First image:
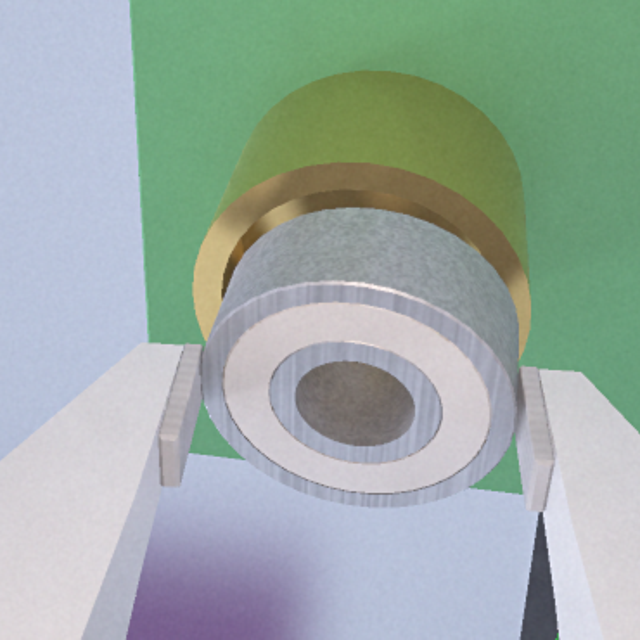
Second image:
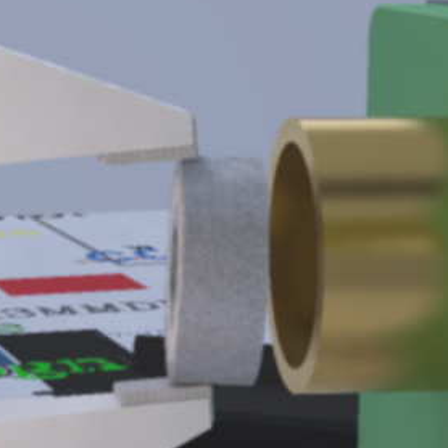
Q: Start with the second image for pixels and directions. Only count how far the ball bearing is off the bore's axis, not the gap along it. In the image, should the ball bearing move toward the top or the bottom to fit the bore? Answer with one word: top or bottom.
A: top
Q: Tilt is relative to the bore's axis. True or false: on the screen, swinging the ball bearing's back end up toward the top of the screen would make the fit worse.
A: True
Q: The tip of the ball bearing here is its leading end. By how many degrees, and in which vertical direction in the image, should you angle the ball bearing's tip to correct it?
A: 3° up
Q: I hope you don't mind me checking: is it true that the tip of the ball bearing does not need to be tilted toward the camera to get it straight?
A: Yes
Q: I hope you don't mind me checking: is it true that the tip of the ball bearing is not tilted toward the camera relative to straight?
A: No
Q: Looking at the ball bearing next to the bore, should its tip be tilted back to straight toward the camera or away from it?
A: Its tip should be tilted back away from the camera.
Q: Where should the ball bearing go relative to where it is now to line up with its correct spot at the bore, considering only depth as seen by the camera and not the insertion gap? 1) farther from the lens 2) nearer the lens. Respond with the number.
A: 1
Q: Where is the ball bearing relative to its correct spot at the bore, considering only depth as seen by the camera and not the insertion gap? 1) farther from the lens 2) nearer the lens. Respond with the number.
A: 2
